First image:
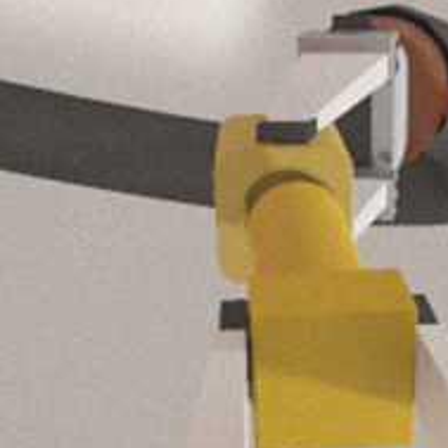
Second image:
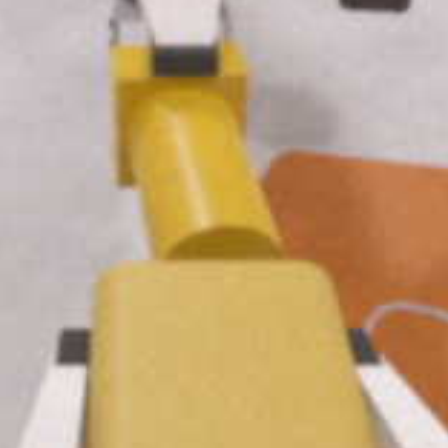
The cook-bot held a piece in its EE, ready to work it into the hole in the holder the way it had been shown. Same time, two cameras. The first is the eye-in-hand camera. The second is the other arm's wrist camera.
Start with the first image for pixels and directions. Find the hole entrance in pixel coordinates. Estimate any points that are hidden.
(286, 214)

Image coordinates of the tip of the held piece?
(296, 226)

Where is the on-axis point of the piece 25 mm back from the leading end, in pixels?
(307, 271)

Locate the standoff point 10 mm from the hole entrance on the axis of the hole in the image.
(288, 225)

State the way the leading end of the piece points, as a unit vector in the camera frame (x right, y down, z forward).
[-0.04, -0.33, 0.94]

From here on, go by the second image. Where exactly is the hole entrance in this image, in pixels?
(215, 348)

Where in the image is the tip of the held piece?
(222, 278)

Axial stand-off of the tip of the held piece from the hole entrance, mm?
17.5 mm

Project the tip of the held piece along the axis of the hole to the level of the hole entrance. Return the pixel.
(230, 340)

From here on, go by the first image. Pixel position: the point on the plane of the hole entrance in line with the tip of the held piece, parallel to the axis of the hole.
(292, 205)

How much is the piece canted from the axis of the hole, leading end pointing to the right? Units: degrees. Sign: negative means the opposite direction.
-2

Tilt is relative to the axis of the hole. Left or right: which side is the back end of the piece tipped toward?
Right

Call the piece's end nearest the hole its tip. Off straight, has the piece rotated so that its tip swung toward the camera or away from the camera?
Toward the camera

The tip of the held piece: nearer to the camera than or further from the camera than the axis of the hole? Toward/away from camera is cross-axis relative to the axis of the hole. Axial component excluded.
nearer

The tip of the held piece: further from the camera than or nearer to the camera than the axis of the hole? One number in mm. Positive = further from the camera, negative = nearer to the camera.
-2.2

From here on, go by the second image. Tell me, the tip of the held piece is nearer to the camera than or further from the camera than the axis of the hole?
nearer

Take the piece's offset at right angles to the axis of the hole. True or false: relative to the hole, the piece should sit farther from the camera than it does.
True
